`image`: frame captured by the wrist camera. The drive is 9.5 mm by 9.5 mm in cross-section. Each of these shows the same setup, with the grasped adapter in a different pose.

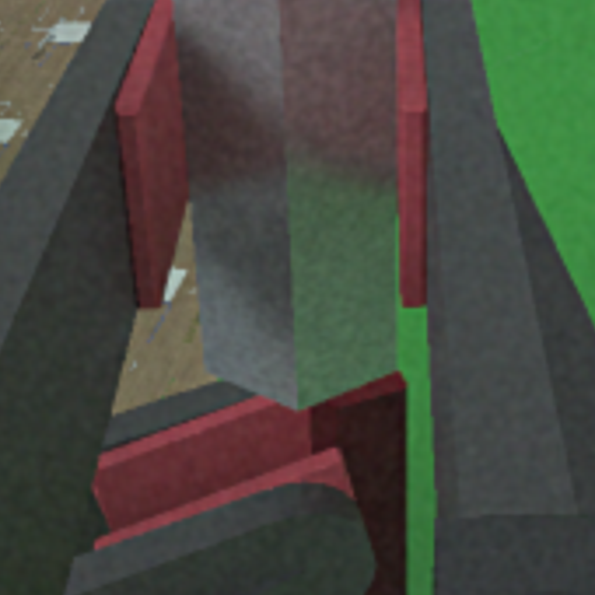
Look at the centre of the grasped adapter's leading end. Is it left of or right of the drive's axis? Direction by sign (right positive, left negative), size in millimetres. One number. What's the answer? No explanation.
-5.8

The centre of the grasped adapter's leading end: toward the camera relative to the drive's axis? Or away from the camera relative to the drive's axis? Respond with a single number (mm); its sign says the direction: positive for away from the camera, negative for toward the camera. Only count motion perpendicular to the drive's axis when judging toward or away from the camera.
-5.6

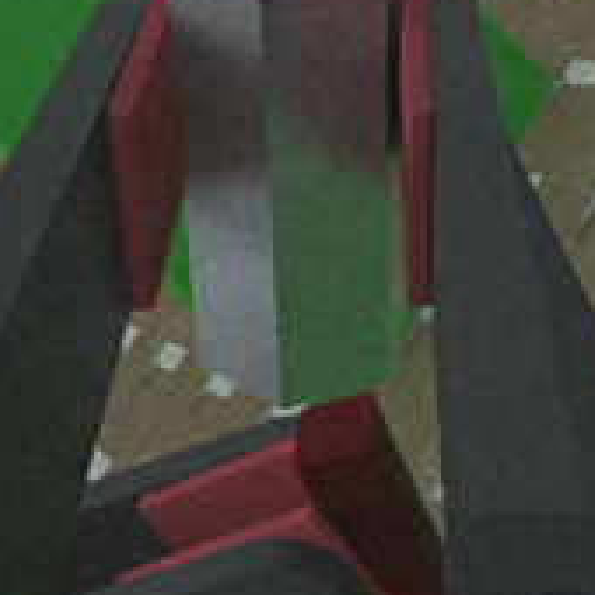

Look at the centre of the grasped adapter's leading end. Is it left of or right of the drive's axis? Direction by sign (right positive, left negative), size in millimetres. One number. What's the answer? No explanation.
1.4

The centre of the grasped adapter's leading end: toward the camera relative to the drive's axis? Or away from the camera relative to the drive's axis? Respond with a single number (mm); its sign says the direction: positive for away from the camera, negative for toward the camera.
-2.7

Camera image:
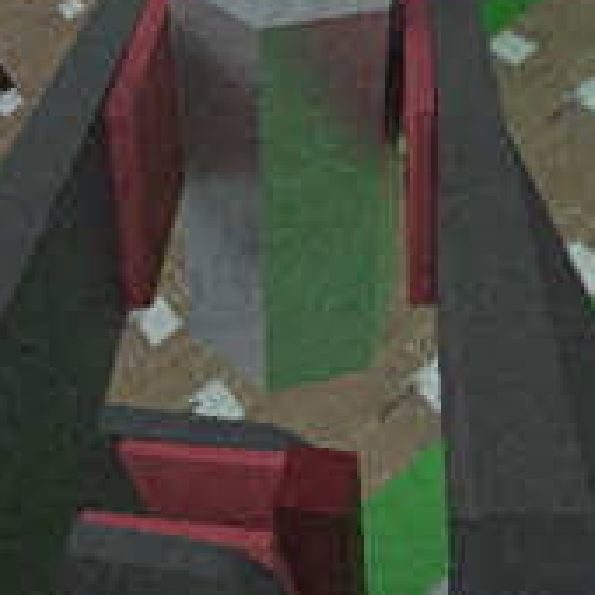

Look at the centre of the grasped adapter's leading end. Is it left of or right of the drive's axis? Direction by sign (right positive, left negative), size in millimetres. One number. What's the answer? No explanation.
-0.7

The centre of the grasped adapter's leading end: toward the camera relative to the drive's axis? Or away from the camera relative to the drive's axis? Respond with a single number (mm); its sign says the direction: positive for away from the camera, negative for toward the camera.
-2.1

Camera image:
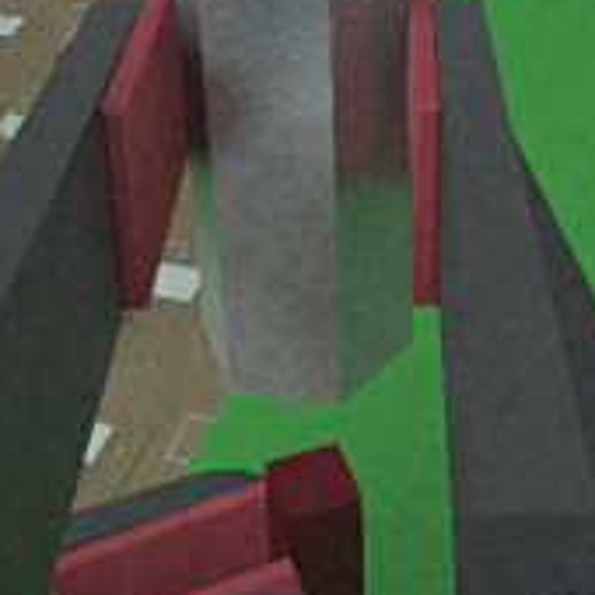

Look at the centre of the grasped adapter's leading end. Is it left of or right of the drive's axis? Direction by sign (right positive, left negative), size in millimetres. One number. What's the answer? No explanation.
0.0

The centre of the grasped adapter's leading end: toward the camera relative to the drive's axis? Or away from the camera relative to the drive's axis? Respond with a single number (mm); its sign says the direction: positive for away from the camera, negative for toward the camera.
0.1
